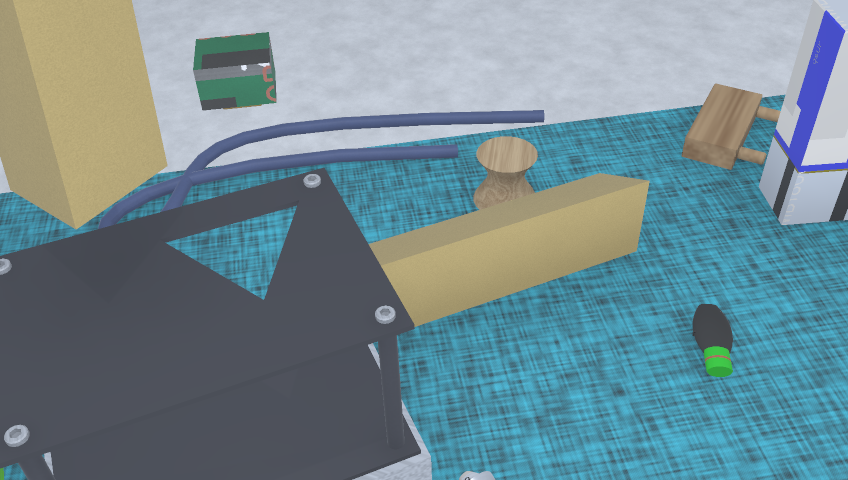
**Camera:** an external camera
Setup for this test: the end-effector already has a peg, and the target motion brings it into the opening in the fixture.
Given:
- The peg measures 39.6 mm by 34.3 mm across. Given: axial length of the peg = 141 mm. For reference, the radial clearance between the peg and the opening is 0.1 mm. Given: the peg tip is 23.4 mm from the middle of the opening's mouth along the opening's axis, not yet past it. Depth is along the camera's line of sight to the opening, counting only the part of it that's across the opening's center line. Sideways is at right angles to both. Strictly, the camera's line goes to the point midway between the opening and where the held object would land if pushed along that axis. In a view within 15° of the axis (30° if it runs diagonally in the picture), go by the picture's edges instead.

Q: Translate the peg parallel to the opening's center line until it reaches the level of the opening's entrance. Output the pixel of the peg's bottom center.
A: (111, 261)
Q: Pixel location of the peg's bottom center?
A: (86, 193)
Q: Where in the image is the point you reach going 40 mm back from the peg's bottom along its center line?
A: (43, 33)
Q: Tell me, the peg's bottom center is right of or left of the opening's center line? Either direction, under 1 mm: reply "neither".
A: left
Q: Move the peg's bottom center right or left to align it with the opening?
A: right
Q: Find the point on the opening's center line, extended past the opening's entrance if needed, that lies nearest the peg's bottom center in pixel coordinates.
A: (225, 176)
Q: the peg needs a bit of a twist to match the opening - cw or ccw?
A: ccw
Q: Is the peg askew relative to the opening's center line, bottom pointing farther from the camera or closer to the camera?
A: closer
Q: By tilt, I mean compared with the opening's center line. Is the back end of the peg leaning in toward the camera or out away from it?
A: away
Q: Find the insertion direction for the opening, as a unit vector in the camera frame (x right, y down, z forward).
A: [0.03, 0.74, 0.67]
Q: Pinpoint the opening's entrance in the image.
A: (241, 244)
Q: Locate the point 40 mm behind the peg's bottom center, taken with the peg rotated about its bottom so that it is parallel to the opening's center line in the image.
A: (33, 51)
